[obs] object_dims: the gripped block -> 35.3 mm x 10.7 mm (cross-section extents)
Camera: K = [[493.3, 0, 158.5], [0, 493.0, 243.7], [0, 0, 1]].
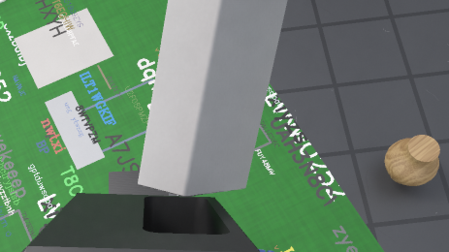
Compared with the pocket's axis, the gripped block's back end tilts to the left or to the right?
Right
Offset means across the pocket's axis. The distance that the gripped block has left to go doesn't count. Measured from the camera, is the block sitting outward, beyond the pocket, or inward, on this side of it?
Outward
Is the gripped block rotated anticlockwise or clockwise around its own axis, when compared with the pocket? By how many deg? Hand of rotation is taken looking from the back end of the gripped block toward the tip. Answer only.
Clockwise, 30°
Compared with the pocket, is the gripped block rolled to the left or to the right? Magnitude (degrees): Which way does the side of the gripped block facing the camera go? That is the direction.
Left, 30°
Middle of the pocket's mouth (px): (180, 211)
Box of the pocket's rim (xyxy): [142, 195, 232, 235]
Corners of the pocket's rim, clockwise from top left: (144, 195), (206, 197), (232, 235), (142, 232)
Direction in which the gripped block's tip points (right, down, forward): [-0.17, 0.95, 0.25]
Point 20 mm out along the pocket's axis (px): (184, 112)
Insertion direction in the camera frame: [-0.03, 0.97, 0.25]
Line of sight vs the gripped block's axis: 83°
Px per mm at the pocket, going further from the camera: 0.9
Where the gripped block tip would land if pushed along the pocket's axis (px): (196, 206)
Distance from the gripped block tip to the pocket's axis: 7.7 mm
